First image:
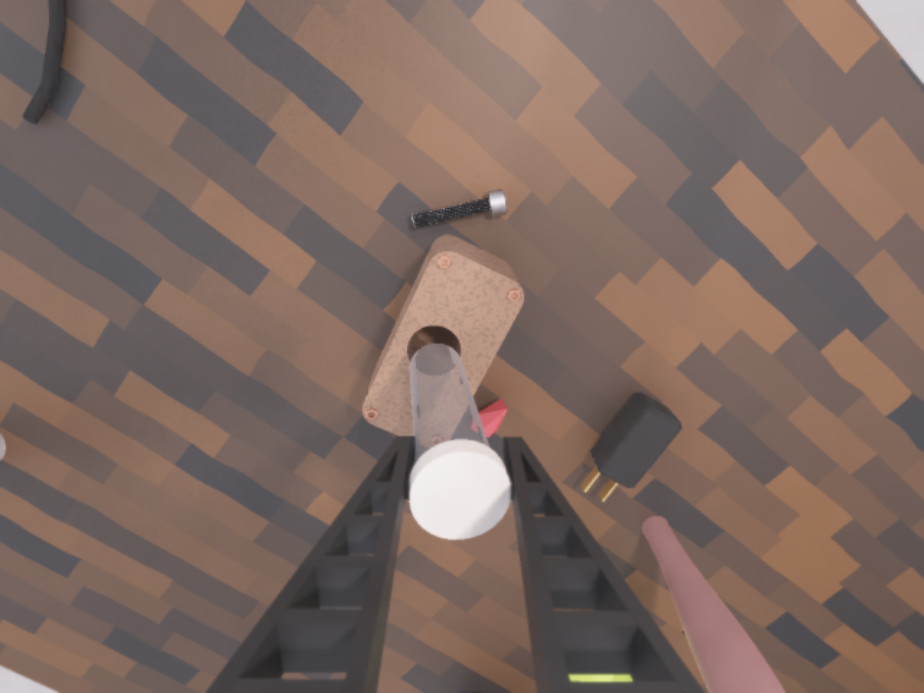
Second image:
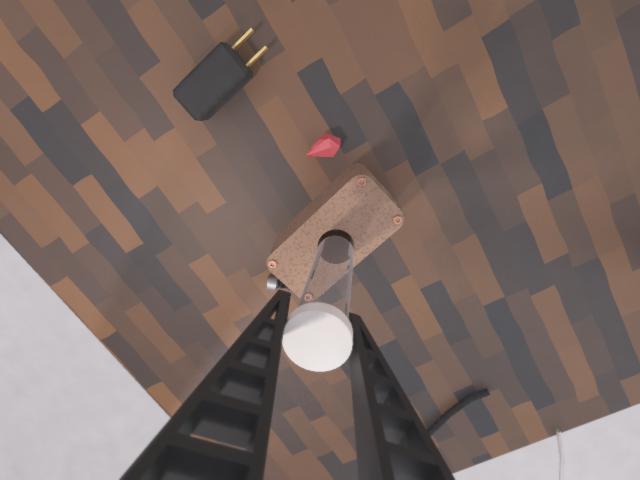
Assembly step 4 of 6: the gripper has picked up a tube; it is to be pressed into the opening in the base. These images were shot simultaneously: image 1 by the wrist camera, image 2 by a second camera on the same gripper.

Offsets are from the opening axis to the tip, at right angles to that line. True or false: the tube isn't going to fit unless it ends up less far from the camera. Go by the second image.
False
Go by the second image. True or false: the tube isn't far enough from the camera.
True
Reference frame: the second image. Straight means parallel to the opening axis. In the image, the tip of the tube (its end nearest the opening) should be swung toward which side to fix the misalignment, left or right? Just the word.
left
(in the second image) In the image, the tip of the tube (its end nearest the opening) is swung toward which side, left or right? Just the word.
right
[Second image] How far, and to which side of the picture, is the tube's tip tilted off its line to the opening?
5° to the right
